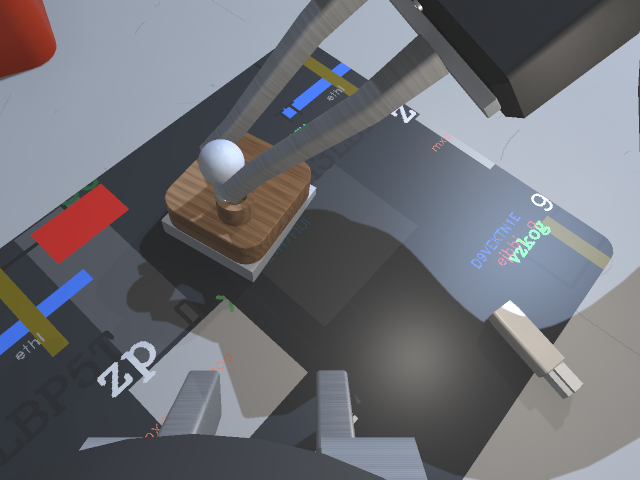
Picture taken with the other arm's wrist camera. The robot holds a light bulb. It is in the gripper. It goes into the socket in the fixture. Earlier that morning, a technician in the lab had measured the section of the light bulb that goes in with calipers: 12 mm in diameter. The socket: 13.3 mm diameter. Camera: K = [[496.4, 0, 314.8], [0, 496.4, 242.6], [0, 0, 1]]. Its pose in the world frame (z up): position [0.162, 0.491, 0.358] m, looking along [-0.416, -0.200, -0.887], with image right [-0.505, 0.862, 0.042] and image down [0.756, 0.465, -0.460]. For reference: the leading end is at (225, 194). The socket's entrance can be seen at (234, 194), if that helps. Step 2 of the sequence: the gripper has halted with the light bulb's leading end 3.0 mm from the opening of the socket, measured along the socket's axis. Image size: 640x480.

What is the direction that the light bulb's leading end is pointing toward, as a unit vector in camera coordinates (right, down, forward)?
[-0.08, 0.52, 0.85]
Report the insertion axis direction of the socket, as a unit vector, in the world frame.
[0.08, 0.00, -1.00]
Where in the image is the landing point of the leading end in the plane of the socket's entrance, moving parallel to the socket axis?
(225, 197)
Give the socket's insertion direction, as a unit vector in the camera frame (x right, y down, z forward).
[-0.08, 0.52, 0.85]
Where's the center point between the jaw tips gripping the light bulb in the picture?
(217, 174)
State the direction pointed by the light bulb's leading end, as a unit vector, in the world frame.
[0.08, 0.00, -1.00]
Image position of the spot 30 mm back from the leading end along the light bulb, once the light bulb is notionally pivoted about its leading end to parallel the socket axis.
(220, 156)
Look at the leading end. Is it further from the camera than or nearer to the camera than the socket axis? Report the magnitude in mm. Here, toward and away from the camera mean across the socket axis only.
nearer, 1.2 mm
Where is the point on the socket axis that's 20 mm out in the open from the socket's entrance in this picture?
(232, 171)
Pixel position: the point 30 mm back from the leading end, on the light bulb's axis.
(220, 156)
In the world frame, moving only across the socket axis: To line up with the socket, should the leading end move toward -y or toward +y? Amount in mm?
+y, 2.9 mm
